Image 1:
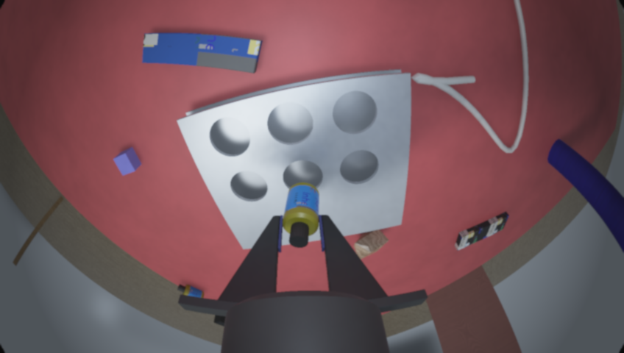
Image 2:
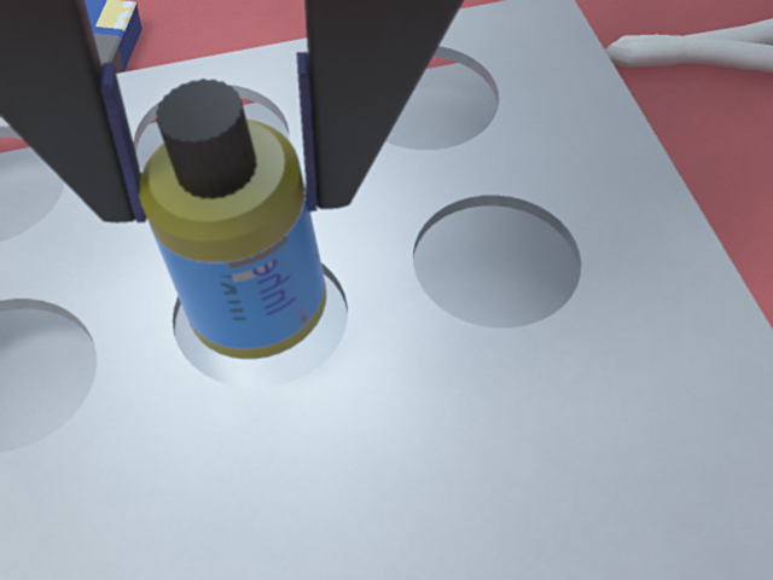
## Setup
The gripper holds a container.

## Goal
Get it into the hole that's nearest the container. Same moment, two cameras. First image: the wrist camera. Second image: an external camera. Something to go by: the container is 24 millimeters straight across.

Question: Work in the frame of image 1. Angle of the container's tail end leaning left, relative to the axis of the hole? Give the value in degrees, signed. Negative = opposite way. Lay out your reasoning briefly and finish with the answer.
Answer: Leading end at (303, 193)
30 mm back along its center line: (300, 221)
If it were straight, that would be at (304, 221)
The difference has a component of 4.1 px left
At about 1.5 px/mm, that's 4.1 / 1.5 = 2.7 mm
Its tail end leans asin(2.7 / 30) = 5° that way, so its leading end points right
Answer: +5
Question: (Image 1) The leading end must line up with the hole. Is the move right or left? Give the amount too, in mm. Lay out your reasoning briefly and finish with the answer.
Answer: Leading end at (303, 193), hole at (302, 177)
Gap along the axis ≈ 11.6 mm
Pushed straight in, it lands at (303, 184)
Its miss has a component of 0.4 px right
Scale that way ≈ 1.24 px/mm
Offset = 0.4 / 1.24 = 0.3 mm
Answer: left, 0.3 mm
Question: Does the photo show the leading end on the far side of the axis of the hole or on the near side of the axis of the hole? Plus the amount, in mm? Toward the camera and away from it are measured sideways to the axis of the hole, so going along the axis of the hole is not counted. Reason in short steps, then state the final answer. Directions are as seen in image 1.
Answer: Image 1: leading end at (303, 193), hole at (302, 177)
Image 2: leading end at (258, 306), hole at (260, 313)
Let g be the gap along the axis, d the offset away from image 1's camera, and s the offset to the right in image 1
s ≈ 0.4 mm
In image 1 it looks 12.2 mm out along the axis: 0.57 g + 0.82 d = 12.2
In image 2 it looks 1.2 mm out along the axis: 0.58 g - 0.81 d - 0.05 s = 1.2
Solving: g = 11.6 mm, d = 6.8 mm
Answer: far side, 6.8 mm
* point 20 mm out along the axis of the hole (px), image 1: (303, 193)
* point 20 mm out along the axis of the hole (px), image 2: (250, 245)
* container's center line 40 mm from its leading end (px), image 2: (210, 147)
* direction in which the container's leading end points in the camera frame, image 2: [0.08, 0.58, 0.81]
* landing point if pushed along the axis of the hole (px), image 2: (264, 343)
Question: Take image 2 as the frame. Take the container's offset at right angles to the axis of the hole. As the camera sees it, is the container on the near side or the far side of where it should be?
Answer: the near side
